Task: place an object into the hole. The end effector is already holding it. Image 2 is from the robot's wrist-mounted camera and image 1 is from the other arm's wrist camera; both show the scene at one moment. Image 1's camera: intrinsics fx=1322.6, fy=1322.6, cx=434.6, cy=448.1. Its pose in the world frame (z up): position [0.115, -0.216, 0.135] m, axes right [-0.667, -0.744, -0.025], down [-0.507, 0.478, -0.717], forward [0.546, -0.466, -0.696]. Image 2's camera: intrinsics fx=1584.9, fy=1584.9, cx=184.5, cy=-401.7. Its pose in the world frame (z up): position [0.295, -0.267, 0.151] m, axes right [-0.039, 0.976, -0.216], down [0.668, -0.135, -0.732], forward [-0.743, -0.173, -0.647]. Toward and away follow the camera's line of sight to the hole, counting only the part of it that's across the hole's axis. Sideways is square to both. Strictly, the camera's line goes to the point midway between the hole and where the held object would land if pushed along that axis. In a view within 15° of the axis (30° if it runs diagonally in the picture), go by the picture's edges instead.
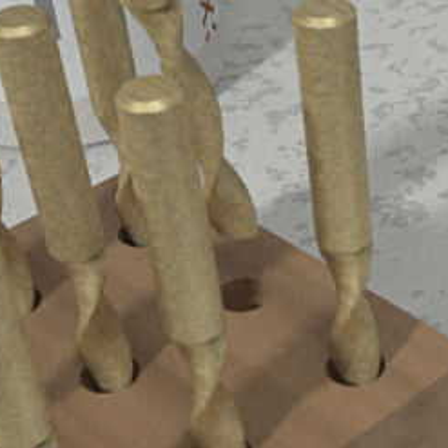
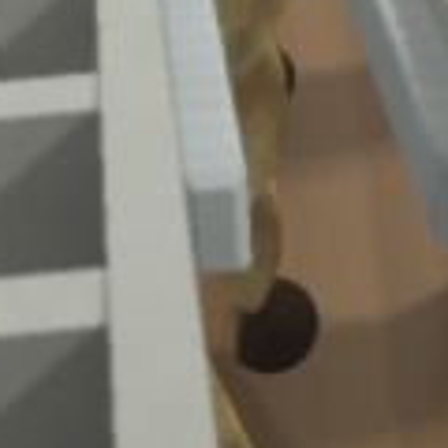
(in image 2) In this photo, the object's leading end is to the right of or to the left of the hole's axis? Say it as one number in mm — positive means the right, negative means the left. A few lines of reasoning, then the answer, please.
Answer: Leading end at (237,272), hole at (271,324)
Gap along the axis ≈ 9.9 mm
Pushed straight in, it lands at (262,330)
Its miss has a component of 10.5 px to the left
Scale that way ≈ 12.79 px/mm
Offset = 10.5 / 12.79 = 0.8 mm
So: -0.8
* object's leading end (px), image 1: (236,230)
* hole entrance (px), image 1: (243,294)
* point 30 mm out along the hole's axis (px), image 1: (211,93)
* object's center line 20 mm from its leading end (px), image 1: (191,107)
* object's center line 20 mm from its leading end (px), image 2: (238,126)
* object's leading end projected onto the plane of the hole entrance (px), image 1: (245,291)
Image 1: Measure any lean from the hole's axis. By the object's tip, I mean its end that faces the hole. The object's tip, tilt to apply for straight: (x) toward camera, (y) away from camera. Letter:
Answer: x
